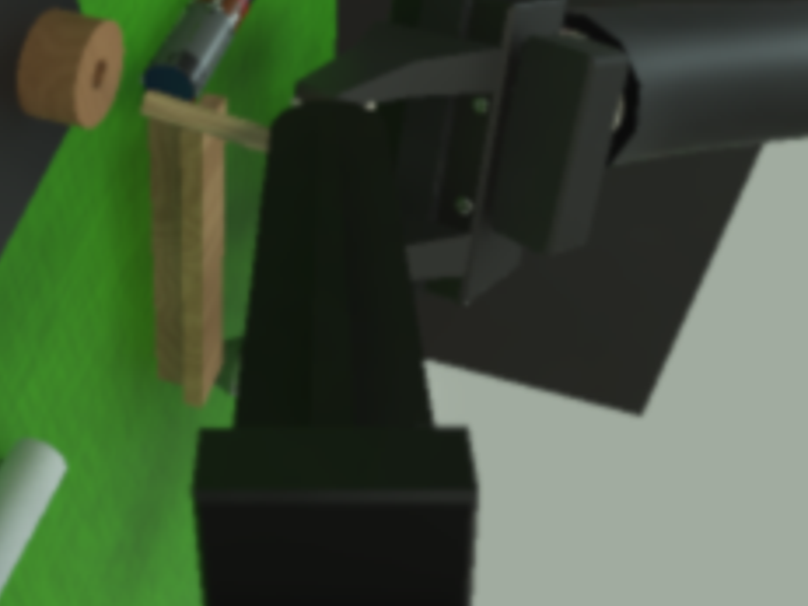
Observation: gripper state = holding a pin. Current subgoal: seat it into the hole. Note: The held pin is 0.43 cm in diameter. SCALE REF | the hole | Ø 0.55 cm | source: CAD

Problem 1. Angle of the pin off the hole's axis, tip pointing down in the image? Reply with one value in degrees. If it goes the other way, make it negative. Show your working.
Tip at (144, 101)
20 mm back along its center line: (255, 136)
If it were straight, that would be at (254, 126)
The difference has a component of 10.2 px down in the image
At about 5.9 px/mm, that's 10.2 / 5.9 = 1.7 mm
Its rear end leans asin(1.7 / 20) = 5° that way, so its tip points up in the image
Final answer: -5
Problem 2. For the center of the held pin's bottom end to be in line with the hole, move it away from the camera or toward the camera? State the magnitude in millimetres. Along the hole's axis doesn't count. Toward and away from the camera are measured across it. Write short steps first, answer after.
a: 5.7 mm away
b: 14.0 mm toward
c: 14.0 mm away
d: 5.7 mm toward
Tip at (144, 101), hole at (100, 74)
Gap along the axis ≈ 11.5 mm
Pushed straight in, it lands at (84, 88)
Its miss has a component of 12.5 px toward the camera
Scale that way ≈ 2.19 px/mm
Offset = 12.5 / 2.19 = 5.7 mm
Final answer: a
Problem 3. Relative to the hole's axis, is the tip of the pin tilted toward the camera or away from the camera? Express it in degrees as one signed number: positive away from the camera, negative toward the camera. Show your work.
If it were straight, the pin would be seen about 70° from end-on
It's seen about 85° from end-on
Its rear end leans 85 - 70 = 15° away from the camera, so its tip points toward the camera
Final answer: -15
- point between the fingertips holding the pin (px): (328, 146)
